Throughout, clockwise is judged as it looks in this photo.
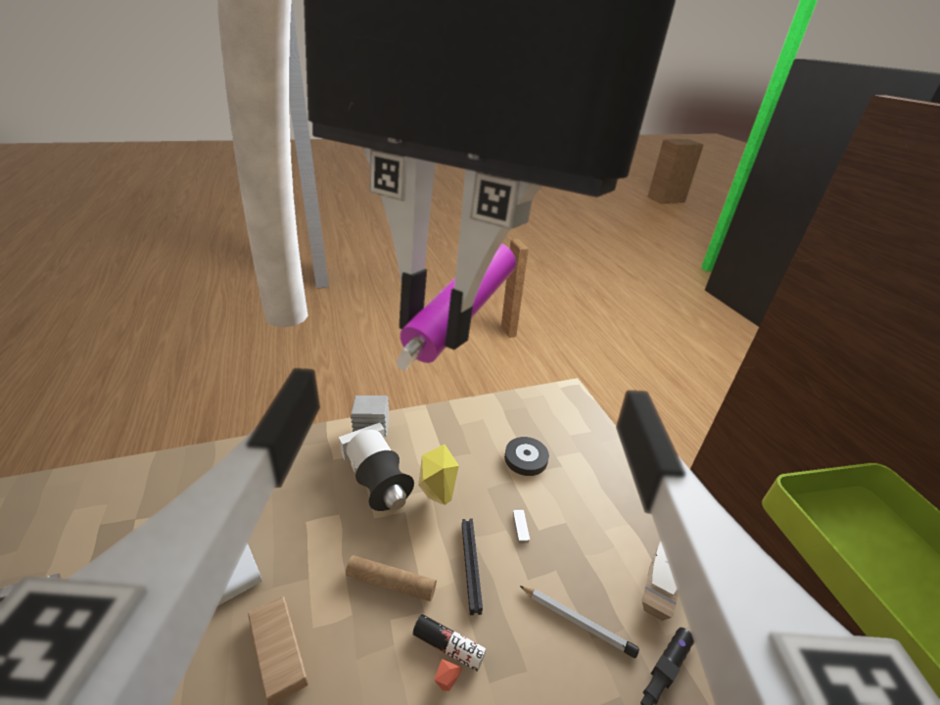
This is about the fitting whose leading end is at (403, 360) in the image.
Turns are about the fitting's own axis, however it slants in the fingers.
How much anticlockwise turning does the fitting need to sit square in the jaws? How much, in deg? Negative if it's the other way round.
25
